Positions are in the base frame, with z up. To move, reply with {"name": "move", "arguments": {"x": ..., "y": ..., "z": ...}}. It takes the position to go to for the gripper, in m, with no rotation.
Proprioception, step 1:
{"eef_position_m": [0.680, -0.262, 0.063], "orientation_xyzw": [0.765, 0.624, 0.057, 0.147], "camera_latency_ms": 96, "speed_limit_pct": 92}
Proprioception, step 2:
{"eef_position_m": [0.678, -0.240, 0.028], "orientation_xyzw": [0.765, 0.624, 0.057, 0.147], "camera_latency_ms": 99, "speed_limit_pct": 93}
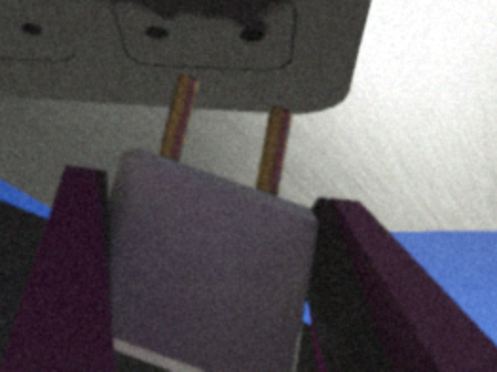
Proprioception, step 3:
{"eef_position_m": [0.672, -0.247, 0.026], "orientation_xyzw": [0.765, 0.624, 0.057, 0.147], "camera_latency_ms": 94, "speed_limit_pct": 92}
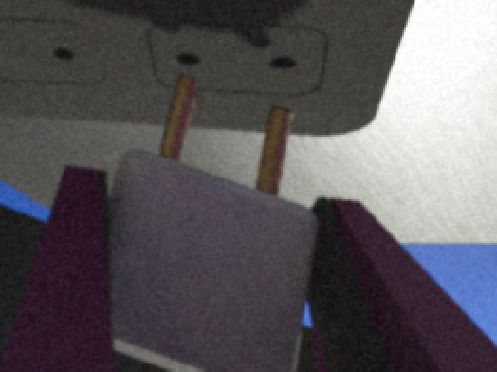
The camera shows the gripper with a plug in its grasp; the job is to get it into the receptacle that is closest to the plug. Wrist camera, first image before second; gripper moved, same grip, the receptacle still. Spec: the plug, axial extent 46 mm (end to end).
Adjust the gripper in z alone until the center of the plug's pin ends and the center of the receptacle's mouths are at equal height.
{"name": "move", "arguments": {"x": 0.672, "y": -0.247, "z": 0.018}}

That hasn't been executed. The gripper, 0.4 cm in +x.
{"name": "move", "arguments": {"x": 0.676, "y": -0.247, "z": 0.026}}

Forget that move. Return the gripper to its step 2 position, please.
{"name": "move", "arguments": {"x": 0.678, "y": -0.240, "z": 0.028}}
